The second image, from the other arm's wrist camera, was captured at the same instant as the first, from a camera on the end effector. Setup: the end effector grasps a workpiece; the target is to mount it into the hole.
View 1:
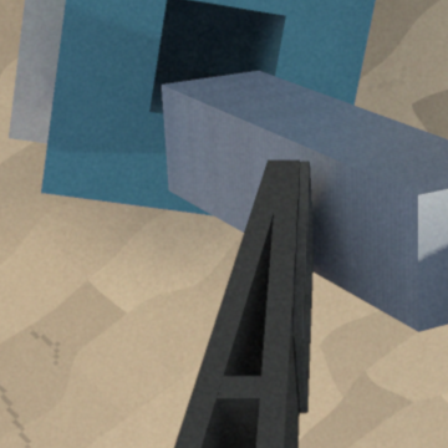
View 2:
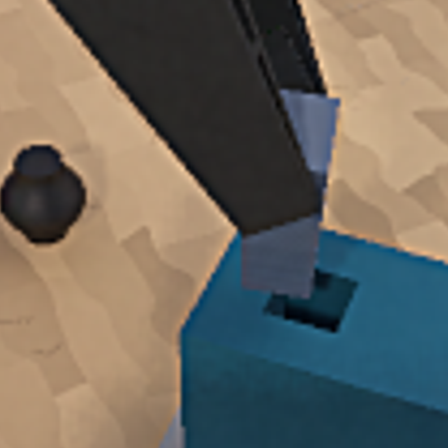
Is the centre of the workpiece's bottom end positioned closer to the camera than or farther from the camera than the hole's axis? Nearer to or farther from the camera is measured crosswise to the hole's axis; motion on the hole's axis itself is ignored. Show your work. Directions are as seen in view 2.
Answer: View 2: leading end at (281, 262), hole at (311, 296)
View 1: leading end at (214, 130), hole at (217, 64)
Let g be the gap along the axis, d the offset away from view 2's camera, and s the offset to the right in view 2
s ≈ -5.2 mm
In view 2 it looks 5.0 mm out along the axis: 0.68 g + 0.73 d + 0.01 s = 5.0
In view 1 it looks -2.2 mm across the axis (right is positive): -0.98 d + 0.17 s = -2.2
Solving: g = 6.0 mm, d = 1.3 mm
Answer: Farther
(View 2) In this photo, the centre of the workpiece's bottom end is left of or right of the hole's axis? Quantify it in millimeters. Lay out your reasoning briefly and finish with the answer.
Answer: Leading end at (281, 262), hole at (311, 296)
Gap along the axis ≈ 6.0 mm
Pushed straight in, it lands at (279, 287)
Its miss has a component of 32.7 px left
Scale that way ≈ 6.23 px/mm
Offset = 32.7 / 6.23 = 5.2 mm
Answer: 5.2 mm left
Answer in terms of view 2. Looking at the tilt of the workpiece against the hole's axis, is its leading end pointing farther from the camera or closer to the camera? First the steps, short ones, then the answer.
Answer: If it were straight, the workpiece would be seen about 45° from end-on
It's seen about 22° from end-on
Its rear end leans 45 - 22 = 23° closer to the camera, so its leading end points farther from the camera
Answer: Farther
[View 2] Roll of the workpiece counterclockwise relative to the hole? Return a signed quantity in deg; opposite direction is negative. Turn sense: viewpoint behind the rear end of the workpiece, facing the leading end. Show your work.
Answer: Across its leading end, its midline runs from (247, 256) to (315, 267)
Matched to the hole, that would run from (249, 250) to (313, 273)
So it's rolled about 12° counterclockwise
Answer: 12
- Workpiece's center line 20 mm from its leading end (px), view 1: (313, 176)
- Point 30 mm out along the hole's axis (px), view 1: (243, 149)
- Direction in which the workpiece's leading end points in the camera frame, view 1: [-0.54, -0.28, 0.79]
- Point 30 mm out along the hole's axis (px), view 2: (325, 155)
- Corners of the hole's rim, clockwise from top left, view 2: (288, 261), (359, 281), (336, 333), (262, 312)
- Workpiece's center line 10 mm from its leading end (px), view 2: (283, 237)
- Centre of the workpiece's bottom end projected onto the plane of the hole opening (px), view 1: (210, 114)
